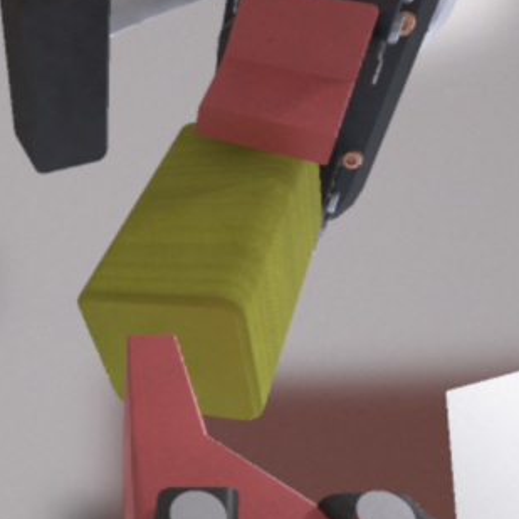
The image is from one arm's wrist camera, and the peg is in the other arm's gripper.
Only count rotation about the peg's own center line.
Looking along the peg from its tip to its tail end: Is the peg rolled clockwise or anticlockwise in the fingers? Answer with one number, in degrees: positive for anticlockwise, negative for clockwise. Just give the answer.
19
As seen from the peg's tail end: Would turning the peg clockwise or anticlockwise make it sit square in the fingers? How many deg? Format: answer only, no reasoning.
anticlockwise, 19°
